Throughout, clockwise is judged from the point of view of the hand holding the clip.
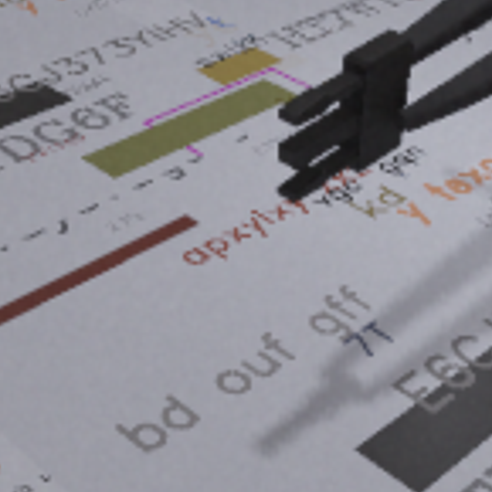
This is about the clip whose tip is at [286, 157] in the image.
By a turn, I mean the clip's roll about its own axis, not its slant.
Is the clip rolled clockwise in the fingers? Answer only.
yes
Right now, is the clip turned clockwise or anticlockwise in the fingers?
clockwise
